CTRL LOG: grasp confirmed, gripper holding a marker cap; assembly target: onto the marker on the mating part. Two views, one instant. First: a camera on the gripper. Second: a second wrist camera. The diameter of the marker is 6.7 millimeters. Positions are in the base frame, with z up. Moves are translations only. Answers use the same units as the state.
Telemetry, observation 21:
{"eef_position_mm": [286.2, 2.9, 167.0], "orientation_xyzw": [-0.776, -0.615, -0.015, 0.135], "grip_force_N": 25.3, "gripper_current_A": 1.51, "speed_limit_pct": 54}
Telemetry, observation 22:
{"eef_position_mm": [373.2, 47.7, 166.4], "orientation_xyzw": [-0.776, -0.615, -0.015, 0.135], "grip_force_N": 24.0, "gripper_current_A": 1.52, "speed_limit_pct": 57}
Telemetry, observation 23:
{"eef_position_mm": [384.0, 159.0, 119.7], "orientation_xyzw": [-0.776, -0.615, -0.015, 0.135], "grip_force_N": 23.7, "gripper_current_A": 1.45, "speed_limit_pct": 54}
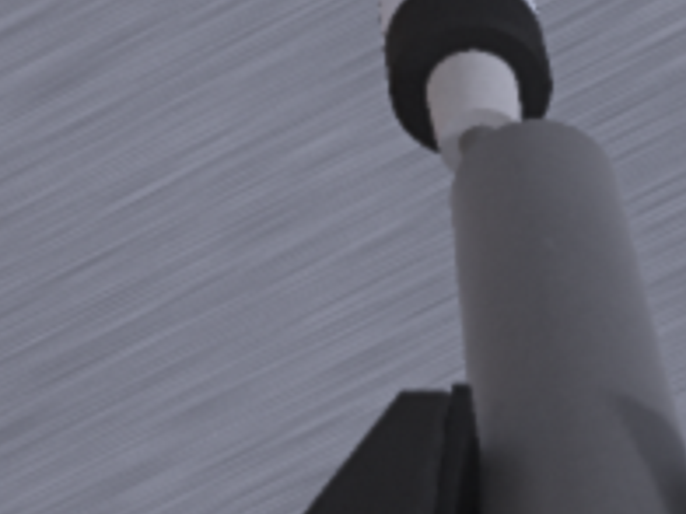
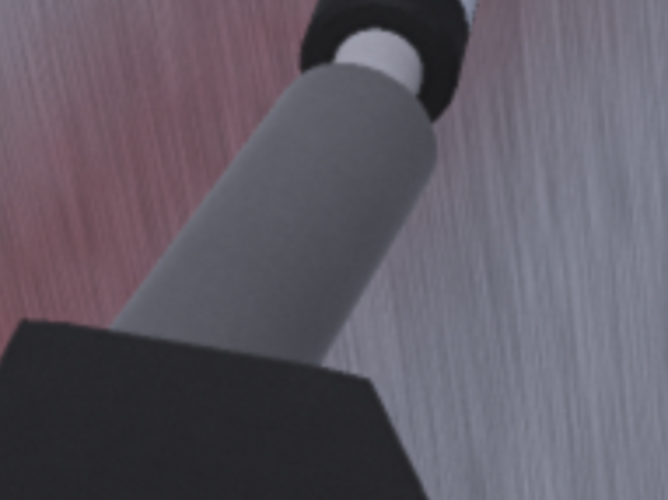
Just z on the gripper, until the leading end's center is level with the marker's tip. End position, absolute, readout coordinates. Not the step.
[384.0, 159.0, 116.8]
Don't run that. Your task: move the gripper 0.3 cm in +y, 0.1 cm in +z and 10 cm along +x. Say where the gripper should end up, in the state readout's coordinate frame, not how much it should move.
[484.0, 162.0, 120.7]
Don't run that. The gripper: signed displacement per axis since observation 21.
[97.8, 156.1, -47.3]
